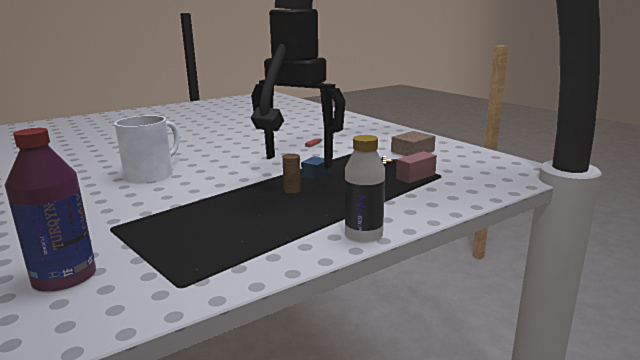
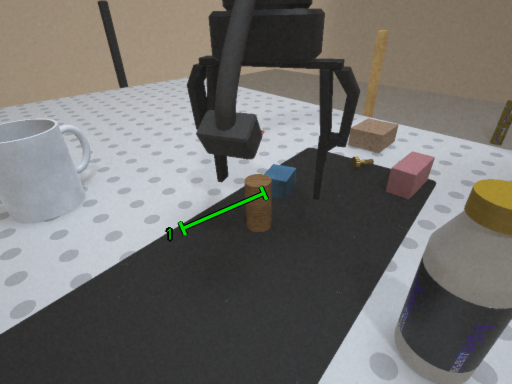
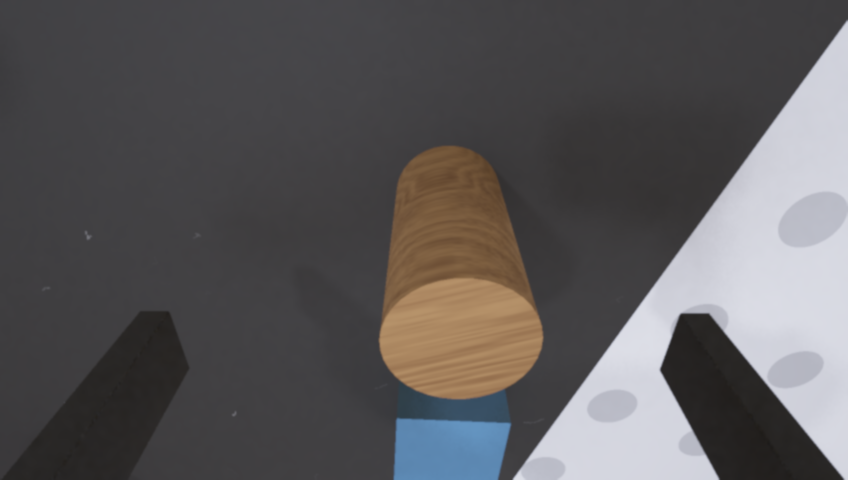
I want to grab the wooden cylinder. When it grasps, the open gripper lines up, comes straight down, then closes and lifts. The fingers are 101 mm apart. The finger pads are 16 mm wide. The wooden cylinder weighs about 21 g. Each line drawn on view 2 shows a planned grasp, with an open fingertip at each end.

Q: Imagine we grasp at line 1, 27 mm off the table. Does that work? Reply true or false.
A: false
